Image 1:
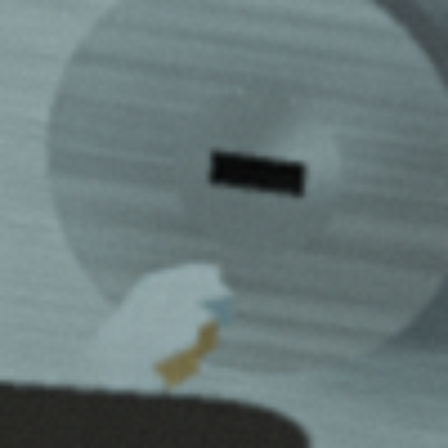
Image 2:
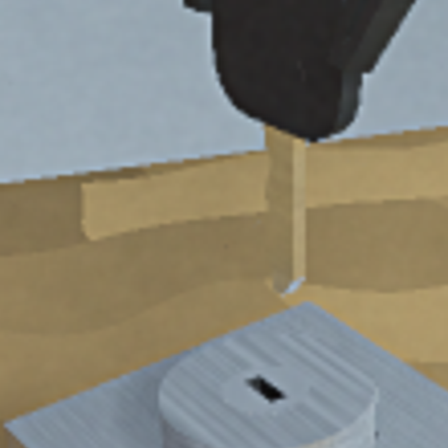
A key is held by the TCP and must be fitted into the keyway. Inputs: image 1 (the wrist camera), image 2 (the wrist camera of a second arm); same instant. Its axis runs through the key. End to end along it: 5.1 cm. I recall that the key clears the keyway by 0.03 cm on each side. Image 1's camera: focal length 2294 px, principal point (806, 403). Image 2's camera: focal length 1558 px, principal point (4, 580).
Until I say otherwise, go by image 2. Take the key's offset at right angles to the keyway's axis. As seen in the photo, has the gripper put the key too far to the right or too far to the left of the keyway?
It has put it too far to the right.

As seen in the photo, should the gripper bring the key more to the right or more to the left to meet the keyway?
It should bring it more to the left.

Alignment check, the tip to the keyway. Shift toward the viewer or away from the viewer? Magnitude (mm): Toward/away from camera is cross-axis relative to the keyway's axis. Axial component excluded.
2.3 mm toward

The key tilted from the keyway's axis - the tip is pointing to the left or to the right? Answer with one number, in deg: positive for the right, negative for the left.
-2

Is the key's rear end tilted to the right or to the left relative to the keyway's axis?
Right

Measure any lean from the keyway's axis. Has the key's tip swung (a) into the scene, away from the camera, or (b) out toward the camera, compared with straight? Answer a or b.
b
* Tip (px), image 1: (205, 279)
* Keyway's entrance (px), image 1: (257, 173)
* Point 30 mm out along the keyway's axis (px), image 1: (142, 284)
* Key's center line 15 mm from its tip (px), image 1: (147, 357)
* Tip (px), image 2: (284, 290)
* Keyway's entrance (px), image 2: (265, 389)
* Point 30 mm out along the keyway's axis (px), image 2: (255, 201)
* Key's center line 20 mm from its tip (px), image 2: (283, 154)
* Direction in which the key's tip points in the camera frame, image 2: [0.11, 0.80, 0.60]
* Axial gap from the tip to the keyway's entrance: 14.8 mm
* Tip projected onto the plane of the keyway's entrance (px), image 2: (287, 379)
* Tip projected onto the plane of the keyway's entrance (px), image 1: (256, 225)

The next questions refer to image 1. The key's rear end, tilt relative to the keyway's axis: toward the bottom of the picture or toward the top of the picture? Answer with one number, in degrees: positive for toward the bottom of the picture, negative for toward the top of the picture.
+3

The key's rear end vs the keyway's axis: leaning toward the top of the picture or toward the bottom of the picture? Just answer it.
Down
